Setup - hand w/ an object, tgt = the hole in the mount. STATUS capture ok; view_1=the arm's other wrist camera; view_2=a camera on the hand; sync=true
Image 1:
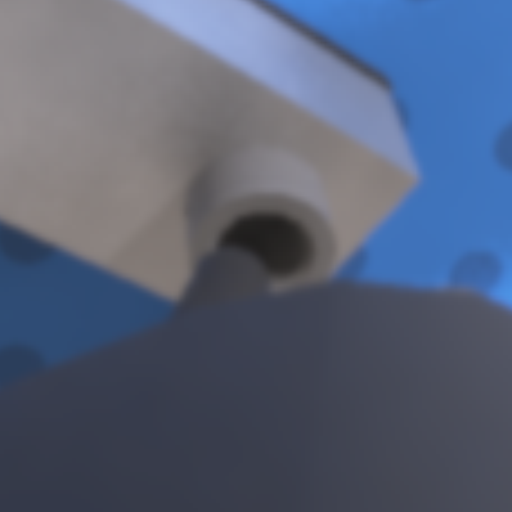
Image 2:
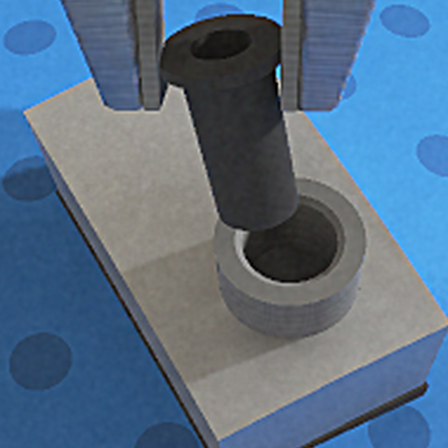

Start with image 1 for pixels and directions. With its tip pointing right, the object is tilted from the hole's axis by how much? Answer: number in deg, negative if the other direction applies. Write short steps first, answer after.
Tip at (231, 283)
10 mm back along its center line: (217, 314)
If it were straight, that would be at (236, 327)
The difference has a component of 16.5 px left
At about 7.08 px/mm, that's 16.5 / 7.08 = 2.3 mm
Its tail end leans asin(2.3 / 10) = 13° that way, so its tip points right
=> +13

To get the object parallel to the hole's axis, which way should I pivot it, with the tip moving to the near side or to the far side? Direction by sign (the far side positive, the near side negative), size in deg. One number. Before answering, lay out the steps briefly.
Tip at (231, 283)
10 mm back along its center line: (217, 314)
If it were straight, that would be at (236, 327)
The difference has a component of 13.0 px to the near side
At about 5.35 px/mm, that's 13.0 / 5.35 = 2.4 mm
Its tail end leans asin(2.4 / 10) = 14° that way, so its tip points to the far side
=> -14

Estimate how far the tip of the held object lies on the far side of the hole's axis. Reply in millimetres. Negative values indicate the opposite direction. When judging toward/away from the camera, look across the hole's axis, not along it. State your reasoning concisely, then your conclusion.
Image 1: tip at (231, 283), hole at (262, 254)
Image 2: tip at (257, 204), hole at (289, 238)
Let g be the gap along the axis, d the offset away from image 1's camera, and s the offset to the right in image 1
s ≈ -5.2 mm
In image 1 it looks 3.5 mm out along the axis: 0.61 g + 0.79 d + 0.02 s = 3.5
In image 2 it looks 5.2 mm out along the axis: 0.48 g - 0.83 d - 0.28 s = 5.2
Solving: g = 6.7 mm, d = -0.6 mm
=> -0.6
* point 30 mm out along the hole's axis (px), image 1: (283, 391)
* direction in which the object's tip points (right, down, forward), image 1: [0.04, -0.54, 0.84]
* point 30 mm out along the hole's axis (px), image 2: (291, 127)
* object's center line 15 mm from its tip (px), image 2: (239, 125)
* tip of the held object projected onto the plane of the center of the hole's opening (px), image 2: (259, 225)
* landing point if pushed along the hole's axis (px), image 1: (228, 255)

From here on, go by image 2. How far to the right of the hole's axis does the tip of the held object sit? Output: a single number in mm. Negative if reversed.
-4.6

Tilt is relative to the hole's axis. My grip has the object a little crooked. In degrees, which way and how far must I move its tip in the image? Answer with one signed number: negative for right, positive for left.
8°
